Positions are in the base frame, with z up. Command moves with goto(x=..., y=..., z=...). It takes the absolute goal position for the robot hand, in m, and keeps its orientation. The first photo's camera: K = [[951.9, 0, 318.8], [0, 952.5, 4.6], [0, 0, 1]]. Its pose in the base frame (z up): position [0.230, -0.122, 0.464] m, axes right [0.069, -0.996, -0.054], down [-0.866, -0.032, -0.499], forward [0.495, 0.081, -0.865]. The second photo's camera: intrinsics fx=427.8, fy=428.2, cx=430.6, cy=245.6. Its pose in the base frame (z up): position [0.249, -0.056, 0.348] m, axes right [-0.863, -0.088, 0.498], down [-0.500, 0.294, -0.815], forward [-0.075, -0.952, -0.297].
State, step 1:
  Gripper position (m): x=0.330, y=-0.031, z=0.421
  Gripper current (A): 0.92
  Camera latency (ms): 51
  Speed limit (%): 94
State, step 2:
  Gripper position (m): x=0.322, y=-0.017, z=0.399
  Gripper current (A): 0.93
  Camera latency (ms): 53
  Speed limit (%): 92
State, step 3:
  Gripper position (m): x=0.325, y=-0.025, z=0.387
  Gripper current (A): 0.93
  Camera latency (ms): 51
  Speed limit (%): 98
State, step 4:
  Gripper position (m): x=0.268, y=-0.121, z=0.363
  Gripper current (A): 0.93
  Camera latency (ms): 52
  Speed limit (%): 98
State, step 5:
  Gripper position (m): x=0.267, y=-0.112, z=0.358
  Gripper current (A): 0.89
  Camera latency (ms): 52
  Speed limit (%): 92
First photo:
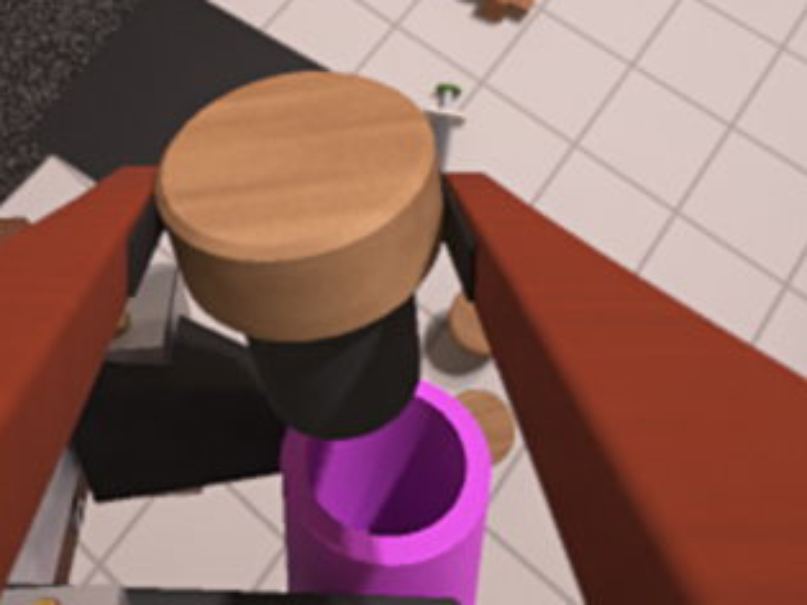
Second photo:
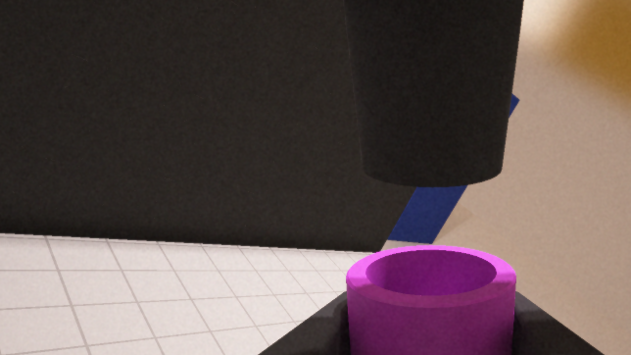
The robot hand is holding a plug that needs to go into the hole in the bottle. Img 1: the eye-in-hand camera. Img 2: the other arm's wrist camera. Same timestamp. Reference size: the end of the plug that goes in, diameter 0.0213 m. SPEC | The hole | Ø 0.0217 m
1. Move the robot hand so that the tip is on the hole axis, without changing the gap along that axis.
goto(x=0.268, y=-0.118, z=0.358)

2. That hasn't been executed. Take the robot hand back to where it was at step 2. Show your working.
Now at x=0.267, y=-0.112, z=0.358
Move by x=0.055, y=0.095, z=0.041
x: 0.267 + 0.055 = 0.322
y: -0.112 + 0.095 = -0.017
z: 0.358 + 0.041 = 0.399
Answer: goto(x=0.322, y=-0.017, z=0.399)
